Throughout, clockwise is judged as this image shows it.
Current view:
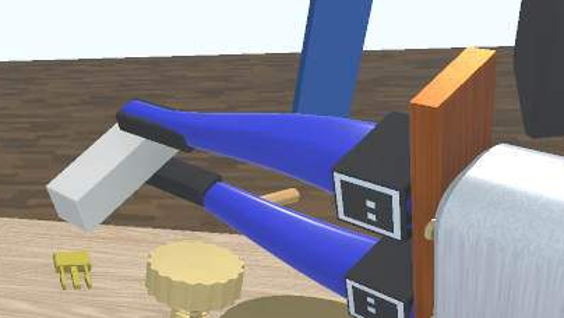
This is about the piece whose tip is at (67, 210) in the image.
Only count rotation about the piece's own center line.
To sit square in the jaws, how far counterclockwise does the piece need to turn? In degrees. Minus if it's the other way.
3
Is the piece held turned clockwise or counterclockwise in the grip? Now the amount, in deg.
Clockwise, 3 degrees
